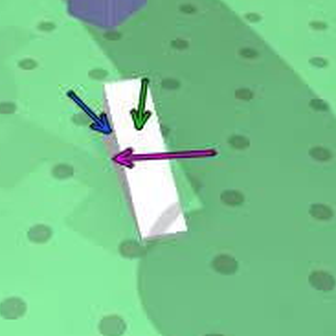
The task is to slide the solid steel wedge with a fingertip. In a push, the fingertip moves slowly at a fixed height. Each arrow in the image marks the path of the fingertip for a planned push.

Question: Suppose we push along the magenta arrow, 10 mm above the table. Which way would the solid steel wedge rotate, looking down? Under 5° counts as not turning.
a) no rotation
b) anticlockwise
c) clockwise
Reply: c
